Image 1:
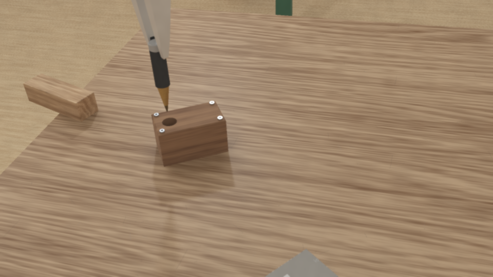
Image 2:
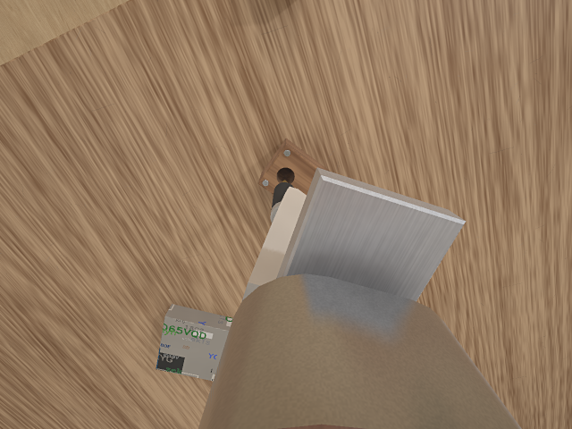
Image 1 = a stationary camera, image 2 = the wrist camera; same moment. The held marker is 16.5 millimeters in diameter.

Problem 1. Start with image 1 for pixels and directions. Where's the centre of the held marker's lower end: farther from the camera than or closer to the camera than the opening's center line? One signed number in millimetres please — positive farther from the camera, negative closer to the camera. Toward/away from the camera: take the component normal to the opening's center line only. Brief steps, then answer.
Image 1: leading end at (167, 111), opening at (169, 121)
Image 2: leading end at (284, 180), opening at (285, 176)
Let g be the gap along the axis, d the offset away from image 1's camera, and s the offset to the right in image 1
s ≈ -0.7 mm
In image 1 it looks 12.4 mm out along the axis: 0.83 g + 0.56 d = 12.4
In image 2 it looks 3.6 mm out along the axis: 0.26 g - 0.72 d + 0.64 s = 3.6
Solving: g = 15.1 mm, d = -0.2 mm
Answer: -0.2
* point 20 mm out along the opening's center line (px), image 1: (167, 107)
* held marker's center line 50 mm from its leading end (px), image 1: (160, 72)
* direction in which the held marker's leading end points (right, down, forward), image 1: [0.05, 0.81, 0.59]
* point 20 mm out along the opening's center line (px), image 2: (285, 182)
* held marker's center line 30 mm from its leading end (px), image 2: (284, 190)
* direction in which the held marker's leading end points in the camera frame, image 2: [0.00, -0.38, 0.93]
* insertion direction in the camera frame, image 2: [0.00, -0.39, 0.92]
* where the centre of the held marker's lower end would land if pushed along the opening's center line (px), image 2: (284, 176)
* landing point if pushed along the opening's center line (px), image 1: (168, 122)
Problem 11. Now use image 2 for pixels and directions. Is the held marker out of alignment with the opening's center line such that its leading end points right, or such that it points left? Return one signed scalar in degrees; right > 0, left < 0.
0
